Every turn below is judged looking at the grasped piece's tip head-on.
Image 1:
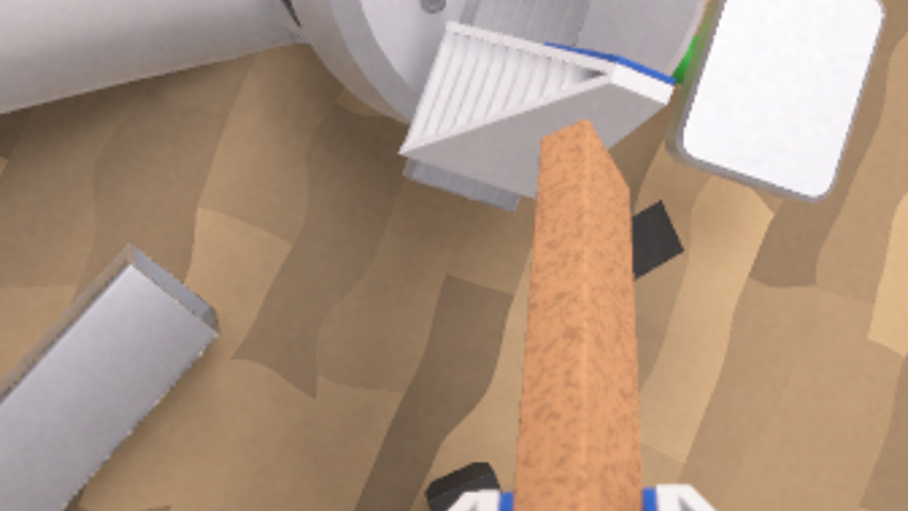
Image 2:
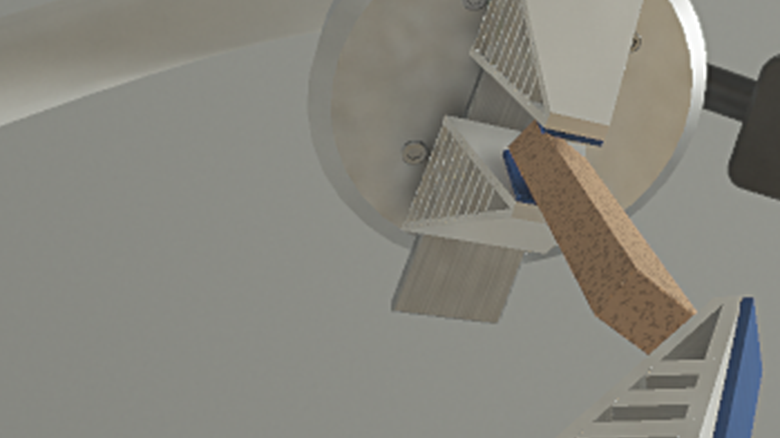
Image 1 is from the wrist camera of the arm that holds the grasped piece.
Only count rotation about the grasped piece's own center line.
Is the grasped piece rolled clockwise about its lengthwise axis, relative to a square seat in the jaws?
yes
